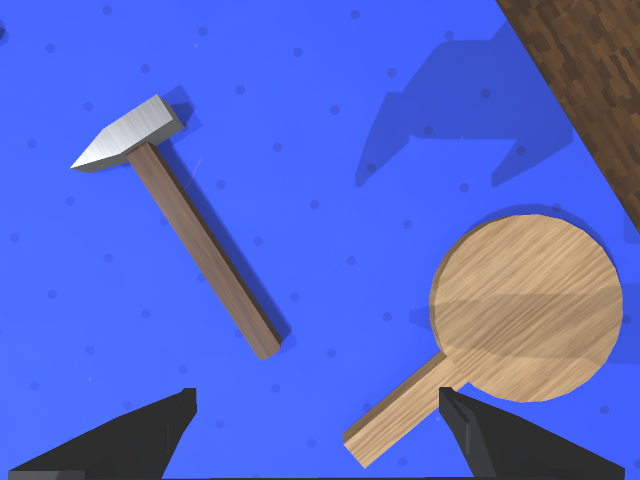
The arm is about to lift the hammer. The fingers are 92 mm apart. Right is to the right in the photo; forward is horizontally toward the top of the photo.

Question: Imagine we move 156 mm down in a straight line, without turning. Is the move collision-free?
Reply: No.
